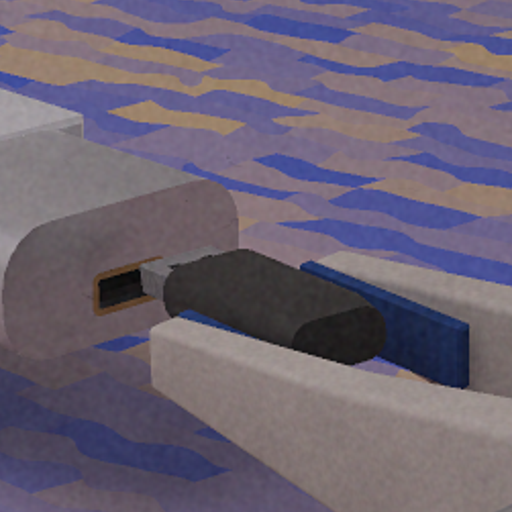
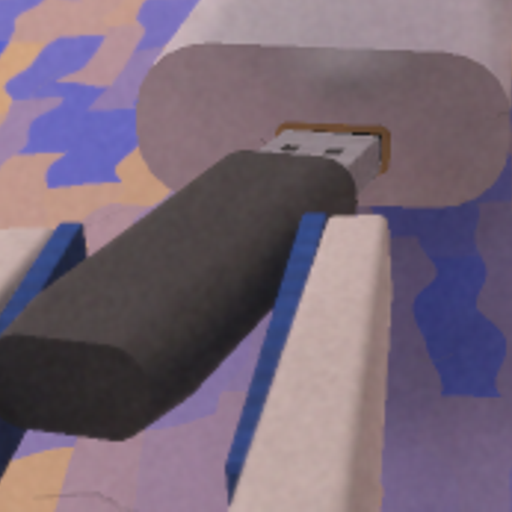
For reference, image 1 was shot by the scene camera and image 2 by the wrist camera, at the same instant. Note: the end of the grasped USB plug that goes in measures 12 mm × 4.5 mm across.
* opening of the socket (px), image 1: (129, 285)
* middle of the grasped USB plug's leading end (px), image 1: (176, 269)
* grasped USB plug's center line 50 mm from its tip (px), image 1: (338, 340)
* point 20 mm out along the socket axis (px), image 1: (218, 318)
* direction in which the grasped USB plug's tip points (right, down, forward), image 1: [-0.37, -0.25, 0.90]
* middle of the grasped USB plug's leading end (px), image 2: (332, 150)
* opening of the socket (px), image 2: (333, 148)
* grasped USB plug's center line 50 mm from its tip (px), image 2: (66, 385)
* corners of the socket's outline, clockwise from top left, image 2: (284, 130), (382, 133), (381, 167), (283, 164)
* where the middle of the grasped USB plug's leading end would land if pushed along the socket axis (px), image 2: (344, 114)
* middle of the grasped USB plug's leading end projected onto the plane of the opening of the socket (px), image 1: (135, 254)
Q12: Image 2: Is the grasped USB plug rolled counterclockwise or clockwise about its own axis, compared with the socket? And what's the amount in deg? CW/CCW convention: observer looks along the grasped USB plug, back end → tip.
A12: counterclockwise, 4.4 deg
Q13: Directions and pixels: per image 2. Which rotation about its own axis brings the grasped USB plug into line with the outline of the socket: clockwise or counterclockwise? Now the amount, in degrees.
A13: clockwise, 4.4 deg
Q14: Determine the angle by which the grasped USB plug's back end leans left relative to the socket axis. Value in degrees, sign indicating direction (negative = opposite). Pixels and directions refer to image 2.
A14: 16.2
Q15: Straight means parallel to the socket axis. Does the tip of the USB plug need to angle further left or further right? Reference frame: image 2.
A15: Further left
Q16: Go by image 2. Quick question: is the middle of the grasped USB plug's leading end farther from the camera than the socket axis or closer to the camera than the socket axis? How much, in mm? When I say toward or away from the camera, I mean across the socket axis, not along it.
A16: closer, 4.9 mm
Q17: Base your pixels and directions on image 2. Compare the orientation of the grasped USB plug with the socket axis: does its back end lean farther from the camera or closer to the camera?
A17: closer
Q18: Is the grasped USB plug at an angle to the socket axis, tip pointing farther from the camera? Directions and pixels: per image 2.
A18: yes
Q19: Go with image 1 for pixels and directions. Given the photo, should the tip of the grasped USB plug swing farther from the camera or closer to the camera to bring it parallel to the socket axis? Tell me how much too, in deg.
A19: closer, 16.1 deg
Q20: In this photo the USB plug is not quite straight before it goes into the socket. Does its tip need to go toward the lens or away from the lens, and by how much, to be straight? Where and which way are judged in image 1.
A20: Toward the lens, 16.1°
